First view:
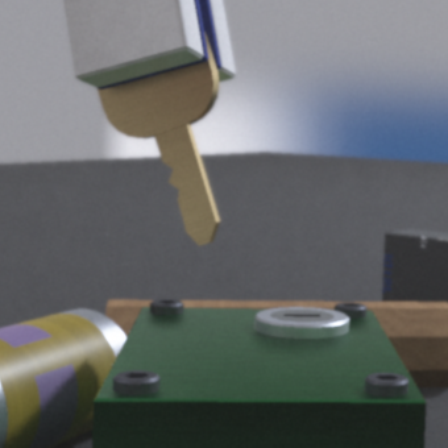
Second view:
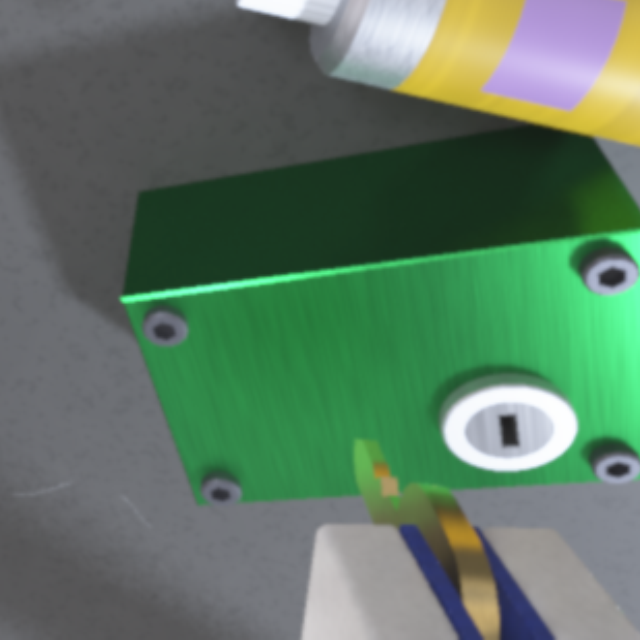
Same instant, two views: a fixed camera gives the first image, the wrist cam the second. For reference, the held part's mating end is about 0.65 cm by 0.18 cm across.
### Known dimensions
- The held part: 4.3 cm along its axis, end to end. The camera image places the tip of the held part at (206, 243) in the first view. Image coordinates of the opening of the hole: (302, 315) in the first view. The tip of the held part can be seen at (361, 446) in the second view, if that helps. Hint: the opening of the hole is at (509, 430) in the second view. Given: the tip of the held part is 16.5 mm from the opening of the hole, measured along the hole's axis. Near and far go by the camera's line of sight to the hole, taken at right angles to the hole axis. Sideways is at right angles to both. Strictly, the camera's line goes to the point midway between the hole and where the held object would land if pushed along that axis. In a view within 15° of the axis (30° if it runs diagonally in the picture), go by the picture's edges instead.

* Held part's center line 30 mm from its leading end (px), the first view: (157, 82)
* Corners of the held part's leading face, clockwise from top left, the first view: (199, 245), (209, 242), (213, 241), (203, 244)
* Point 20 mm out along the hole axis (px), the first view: (306, 214)
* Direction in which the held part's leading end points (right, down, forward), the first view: [0.30, 0.95, -0.09]
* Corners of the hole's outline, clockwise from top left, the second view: (498, 414), (516, 413), (519, 446), (502, 447)
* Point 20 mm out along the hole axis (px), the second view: (548, 550)
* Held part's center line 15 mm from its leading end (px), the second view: (390, 513)
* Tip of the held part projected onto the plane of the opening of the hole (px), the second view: (348, 356)
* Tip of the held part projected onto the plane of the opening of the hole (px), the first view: (202, 336)

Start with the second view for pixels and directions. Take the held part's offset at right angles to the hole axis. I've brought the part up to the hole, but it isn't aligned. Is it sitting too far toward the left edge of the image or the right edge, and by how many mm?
The left edge, 19.5 mm

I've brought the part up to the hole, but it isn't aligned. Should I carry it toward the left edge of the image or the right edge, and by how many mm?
The right edge, 19.5 mm

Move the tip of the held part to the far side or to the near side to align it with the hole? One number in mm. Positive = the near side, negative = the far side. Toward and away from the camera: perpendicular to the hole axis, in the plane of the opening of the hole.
-19.4

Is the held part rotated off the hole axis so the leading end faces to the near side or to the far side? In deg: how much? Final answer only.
Far side, 18.9°

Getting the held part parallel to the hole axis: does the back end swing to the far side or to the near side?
Far side

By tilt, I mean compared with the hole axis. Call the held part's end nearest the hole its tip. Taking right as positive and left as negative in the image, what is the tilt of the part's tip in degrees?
-9.8°

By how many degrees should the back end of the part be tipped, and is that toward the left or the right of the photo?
9.8°, toward the left.

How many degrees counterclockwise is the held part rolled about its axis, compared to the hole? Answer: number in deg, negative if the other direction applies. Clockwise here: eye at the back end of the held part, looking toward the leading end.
-19.3

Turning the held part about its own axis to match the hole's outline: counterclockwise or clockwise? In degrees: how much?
Counterclockwise, 19.3°

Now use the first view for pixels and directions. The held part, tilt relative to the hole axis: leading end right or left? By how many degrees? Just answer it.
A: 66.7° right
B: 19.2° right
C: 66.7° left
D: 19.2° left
B

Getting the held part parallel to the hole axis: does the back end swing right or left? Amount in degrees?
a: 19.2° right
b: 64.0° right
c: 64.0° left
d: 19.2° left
a
